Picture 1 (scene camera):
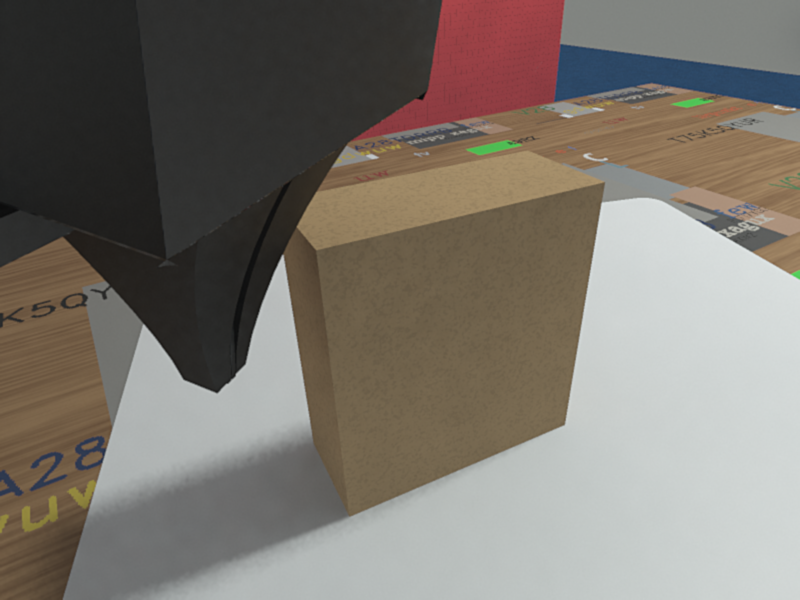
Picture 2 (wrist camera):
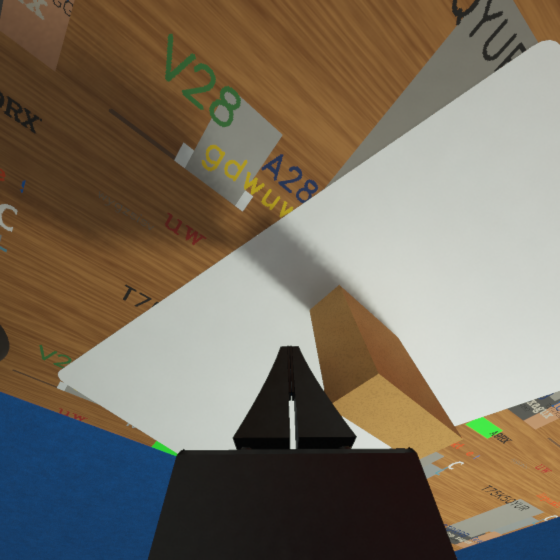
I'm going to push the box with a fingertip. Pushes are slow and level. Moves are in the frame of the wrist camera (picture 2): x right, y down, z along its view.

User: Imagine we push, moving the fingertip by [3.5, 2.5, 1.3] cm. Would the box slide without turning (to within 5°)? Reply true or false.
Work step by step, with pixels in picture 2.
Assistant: The push goes from [289, 349] to [344, 383].
In picture 2, it goes mostly right.
The center of mass is at [372, 363]. Projected to the push's height, it's at [382, 387].
The push's line passes below the center of mass.
Pushing right, below the center of mass, turns it counterclockwise.
Answer: false
